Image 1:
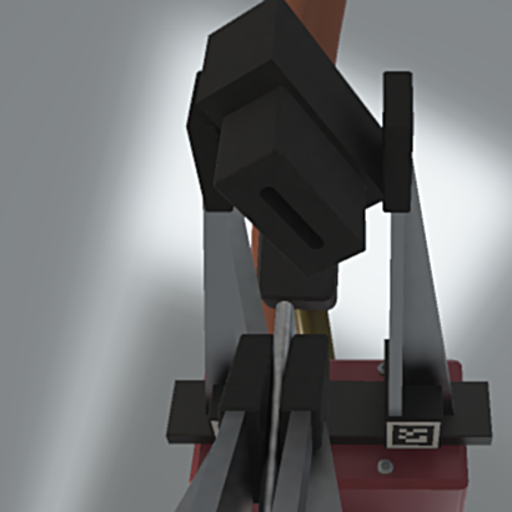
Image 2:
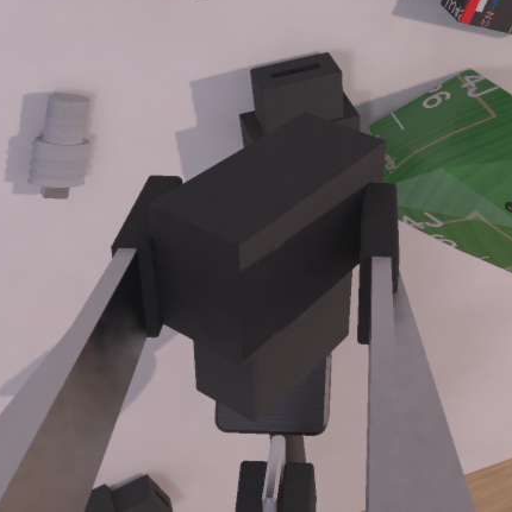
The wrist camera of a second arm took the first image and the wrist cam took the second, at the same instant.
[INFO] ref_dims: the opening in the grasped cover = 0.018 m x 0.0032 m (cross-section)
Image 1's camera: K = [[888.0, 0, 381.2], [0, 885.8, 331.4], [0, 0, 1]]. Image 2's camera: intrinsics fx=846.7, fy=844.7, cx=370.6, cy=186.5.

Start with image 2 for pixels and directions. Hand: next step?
Swing the grasped cover's tail end 3.5° further from the camera, pivoting on its leading end. Turn it 31.7° anticlockwise, as seen from its tail end. Shift the grasped cover 0.8 mm to the left and 6.5 mm nearer to the camera. Then push it straight on.
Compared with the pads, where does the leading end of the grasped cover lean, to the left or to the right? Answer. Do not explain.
Left
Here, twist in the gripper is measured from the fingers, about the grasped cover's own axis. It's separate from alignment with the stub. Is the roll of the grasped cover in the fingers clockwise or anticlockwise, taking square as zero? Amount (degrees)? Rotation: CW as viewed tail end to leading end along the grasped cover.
Clockwise, 31.8°
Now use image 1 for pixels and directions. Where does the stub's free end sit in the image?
x=288, y=329
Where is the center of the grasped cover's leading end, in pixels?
x=293, y=219
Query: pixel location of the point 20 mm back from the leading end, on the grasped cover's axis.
x=297, y=151
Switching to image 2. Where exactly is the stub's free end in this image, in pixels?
x=273, y=465
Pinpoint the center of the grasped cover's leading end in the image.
x=275, y=360
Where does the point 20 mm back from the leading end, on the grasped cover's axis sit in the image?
x=276, y=277
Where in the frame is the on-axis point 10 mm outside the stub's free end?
x=273, y=427
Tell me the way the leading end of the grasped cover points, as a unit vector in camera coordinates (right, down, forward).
[-0.06, 0.85, 0.52]
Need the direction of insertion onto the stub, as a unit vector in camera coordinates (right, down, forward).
[-0.04, 0.88, 0.47]
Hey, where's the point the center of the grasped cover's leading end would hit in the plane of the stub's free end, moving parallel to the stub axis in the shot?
x=277, y=440
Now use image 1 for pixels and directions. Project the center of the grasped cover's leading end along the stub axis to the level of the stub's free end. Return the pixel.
x=285, y=306
